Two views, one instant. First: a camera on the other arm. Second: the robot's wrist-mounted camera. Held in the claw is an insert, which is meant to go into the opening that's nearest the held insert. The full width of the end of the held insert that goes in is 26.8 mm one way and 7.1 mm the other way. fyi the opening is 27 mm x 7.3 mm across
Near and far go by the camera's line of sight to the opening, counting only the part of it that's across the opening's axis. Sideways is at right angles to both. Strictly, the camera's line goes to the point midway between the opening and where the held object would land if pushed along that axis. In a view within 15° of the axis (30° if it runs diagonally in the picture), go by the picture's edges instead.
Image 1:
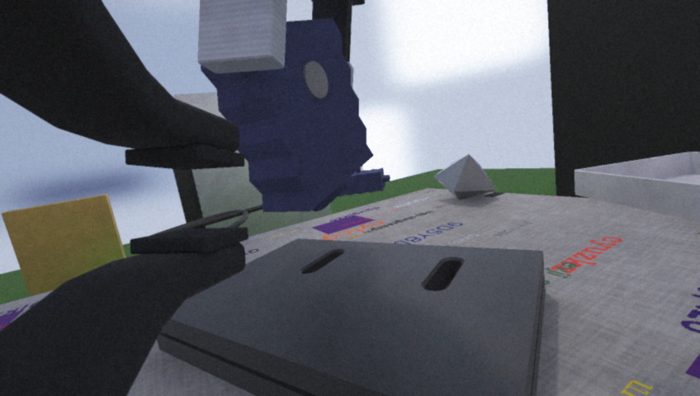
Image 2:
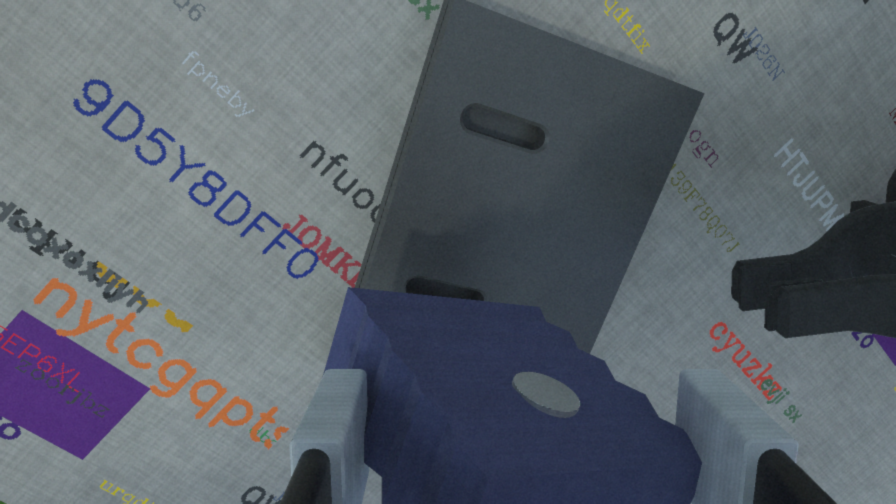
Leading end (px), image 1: (330, 198)
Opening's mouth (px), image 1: (323, 260)
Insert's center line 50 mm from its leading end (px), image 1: (293, 92)
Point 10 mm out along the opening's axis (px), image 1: (319, 239)
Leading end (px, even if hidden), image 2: (424, 324)
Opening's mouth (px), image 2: (446, 295)
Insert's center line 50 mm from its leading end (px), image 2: (520, 439)
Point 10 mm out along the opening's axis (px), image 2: (452, 309)
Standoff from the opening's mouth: 26 mm
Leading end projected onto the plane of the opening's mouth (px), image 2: (409, 286)
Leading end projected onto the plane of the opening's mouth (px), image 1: (339, 250)

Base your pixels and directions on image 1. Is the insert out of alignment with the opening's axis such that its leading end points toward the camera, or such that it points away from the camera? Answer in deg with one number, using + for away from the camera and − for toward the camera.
12

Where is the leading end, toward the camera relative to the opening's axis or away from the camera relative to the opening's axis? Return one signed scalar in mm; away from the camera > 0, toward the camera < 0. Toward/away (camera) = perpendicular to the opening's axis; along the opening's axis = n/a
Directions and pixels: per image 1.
9

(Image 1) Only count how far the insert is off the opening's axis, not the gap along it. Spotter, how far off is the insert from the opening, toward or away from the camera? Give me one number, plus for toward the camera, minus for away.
-9 mm

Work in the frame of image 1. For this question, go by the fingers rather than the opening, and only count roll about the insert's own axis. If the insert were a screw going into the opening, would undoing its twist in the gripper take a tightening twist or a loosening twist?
It would take a loosening twist of 19 degrees.

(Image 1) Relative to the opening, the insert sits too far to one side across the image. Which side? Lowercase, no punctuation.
right

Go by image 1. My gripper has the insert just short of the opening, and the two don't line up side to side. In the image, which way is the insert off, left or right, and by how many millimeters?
Right, 8 mm

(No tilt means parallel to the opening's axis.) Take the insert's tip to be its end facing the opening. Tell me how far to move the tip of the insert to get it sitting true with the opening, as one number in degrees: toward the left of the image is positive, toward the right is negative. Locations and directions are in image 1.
9°

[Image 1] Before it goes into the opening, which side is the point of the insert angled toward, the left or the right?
It's angled toward the right.

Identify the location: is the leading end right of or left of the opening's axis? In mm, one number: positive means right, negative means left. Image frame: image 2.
-9

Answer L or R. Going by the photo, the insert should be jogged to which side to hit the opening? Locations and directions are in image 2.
R
